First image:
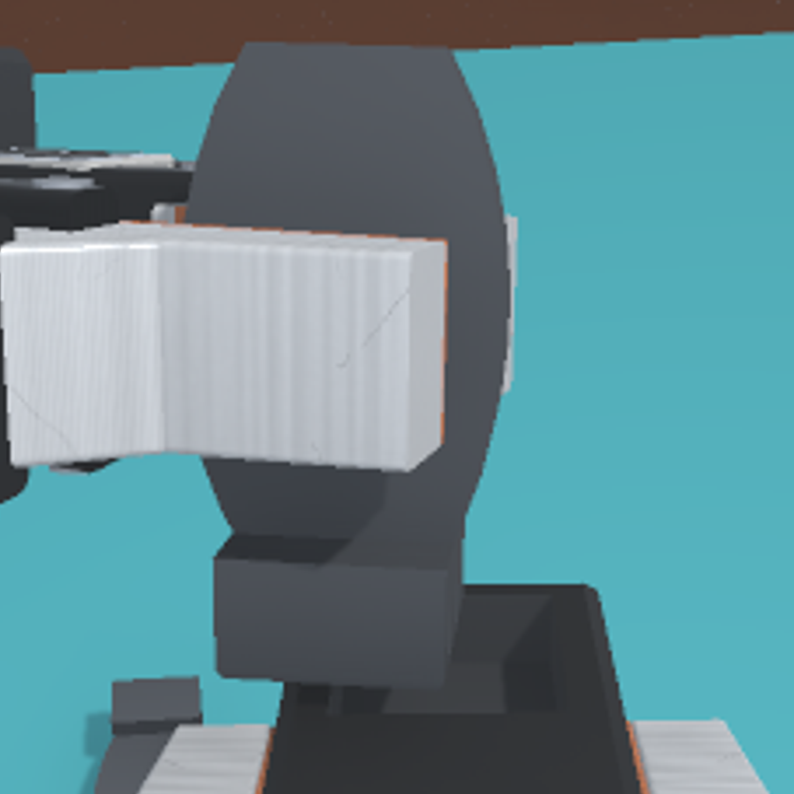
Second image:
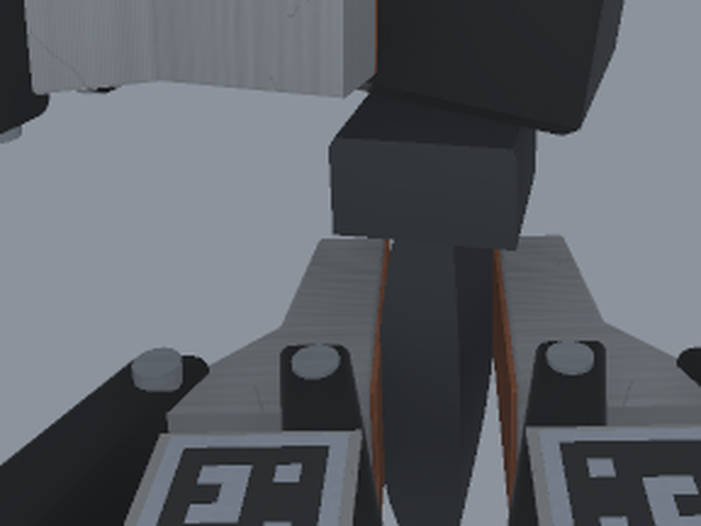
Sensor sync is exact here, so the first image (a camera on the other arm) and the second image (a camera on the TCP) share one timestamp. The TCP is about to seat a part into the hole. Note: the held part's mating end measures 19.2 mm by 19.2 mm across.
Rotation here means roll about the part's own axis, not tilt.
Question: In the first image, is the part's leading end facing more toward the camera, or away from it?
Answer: away
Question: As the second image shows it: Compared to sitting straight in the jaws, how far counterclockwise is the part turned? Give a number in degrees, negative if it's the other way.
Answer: -12
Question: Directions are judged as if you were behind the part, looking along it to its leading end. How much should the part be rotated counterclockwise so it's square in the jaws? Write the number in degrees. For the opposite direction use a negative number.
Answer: -12
